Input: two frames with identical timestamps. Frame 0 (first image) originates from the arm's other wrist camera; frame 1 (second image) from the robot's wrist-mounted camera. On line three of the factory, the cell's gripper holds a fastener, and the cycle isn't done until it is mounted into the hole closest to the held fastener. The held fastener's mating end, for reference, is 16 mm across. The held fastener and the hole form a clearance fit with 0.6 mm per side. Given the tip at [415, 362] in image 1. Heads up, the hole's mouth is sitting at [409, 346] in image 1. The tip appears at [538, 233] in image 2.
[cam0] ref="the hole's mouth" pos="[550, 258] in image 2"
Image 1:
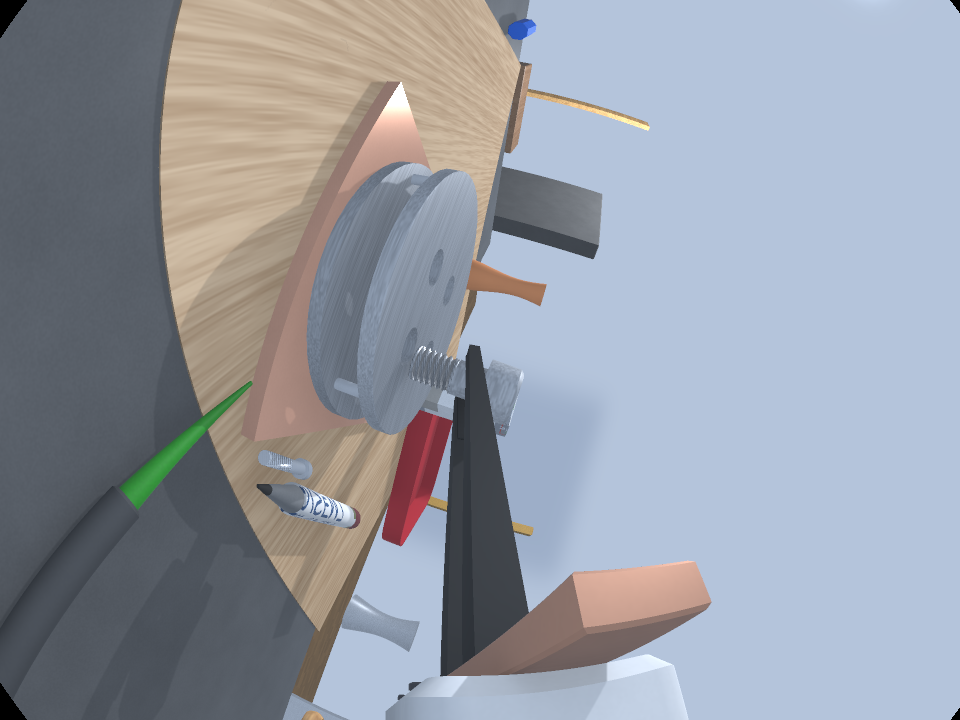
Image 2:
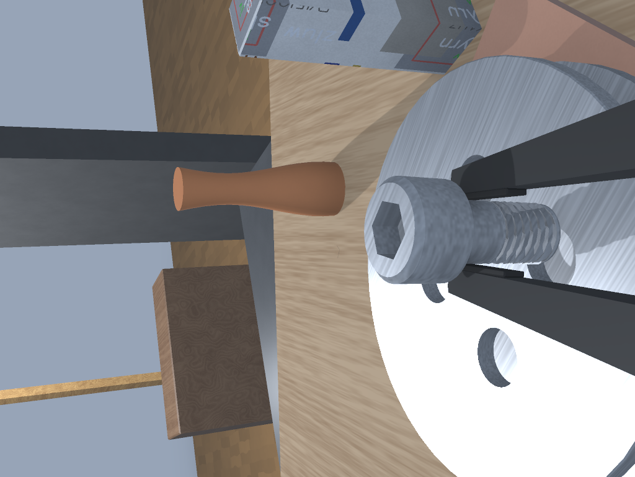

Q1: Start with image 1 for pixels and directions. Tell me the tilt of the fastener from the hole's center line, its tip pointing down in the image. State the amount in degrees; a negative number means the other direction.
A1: -3
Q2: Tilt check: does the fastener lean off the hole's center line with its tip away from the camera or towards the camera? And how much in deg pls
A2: 1 degree towards
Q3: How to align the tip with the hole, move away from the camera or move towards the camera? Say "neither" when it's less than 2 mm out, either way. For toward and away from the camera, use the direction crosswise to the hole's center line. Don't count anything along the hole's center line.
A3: towards
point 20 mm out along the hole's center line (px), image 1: [453, 360]
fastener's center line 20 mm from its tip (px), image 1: [458, 377]
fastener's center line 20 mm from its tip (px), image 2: [477, 232]
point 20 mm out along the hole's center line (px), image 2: [489, 262]
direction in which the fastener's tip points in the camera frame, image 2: [0.90, 0.02, 0.43]
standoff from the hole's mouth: 3.6 mm
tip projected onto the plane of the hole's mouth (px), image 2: [549, 233]
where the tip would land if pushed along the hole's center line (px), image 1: [408, 359]
